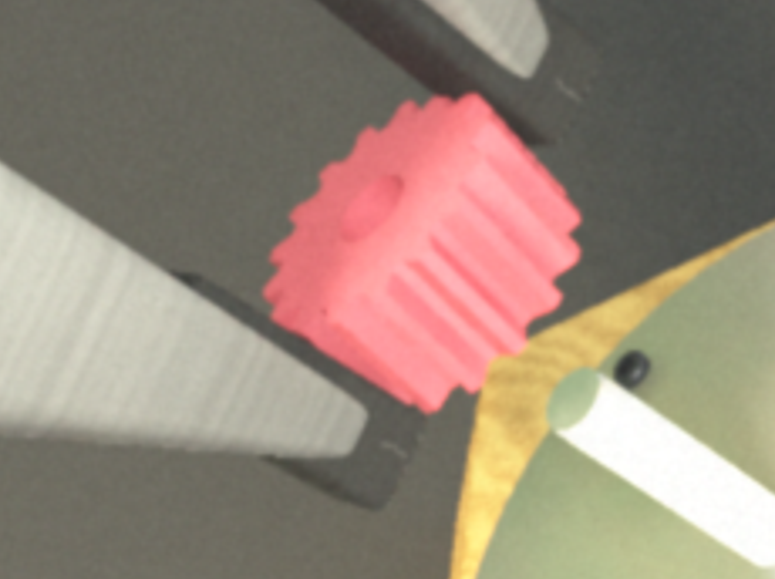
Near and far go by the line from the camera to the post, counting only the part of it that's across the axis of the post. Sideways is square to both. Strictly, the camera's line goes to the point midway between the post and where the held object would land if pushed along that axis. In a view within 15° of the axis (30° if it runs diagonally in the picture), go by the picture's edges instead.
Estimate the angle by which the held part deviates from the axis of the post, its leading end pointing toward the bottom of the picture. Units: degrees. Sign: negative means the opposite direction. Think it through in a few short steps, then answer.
Leading end at [463, 299]
10 mm back along its center line: [397, 233]
If it were straight, that would be at [388, 247]
The difference has a component of 15.9 px toward the top of the picture
At about 11.09 px/mm, that's 15.9 / 11.09 = 1.4 mm
Its rear end leans asin(1.4 / 10) = 8° that way, so its leading end points toward the bottom of the picture
So: 8
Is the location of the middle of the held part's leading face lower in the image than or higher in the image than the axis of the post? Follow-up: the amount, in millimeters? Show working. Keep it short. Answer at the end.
Leading end at [463, 299], post at [572, 399]
Gap along the axis ≈ 17.5 mm
Pushed straight on, it lands at [581, 381]
Its miss has a component of 19.9 px toward the top of the picture
Scale that way ≈ 9.97 px/mm
Offset = 19.9 / 9.97 = 2.0 mm
So: 2.0 mm higher
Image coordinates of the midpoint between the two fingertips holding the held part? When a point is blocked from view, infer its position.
[466, 279]
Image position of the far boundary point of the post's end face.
[555, 386]
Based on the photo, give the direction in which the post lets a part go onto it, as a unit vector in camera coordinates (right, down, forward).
[0.75, 0.36, 0.56]
